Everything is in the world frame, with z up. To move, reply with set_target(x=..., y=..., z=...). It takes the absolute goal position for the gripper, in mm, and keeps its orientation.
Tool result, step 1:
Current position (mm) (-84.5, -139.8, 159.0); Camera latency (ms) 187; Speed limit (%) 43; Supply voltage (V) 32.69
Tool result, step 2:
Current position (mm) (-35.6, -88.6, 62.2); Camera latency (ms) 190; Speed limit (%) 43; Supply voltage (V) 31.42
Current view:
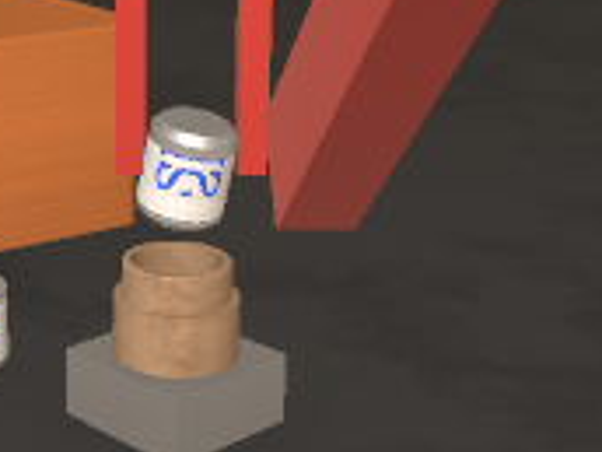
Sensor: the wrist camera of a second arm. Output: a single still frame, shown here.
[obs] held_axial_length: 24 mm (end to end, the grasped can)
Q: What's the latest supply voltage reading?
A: 31.42 V
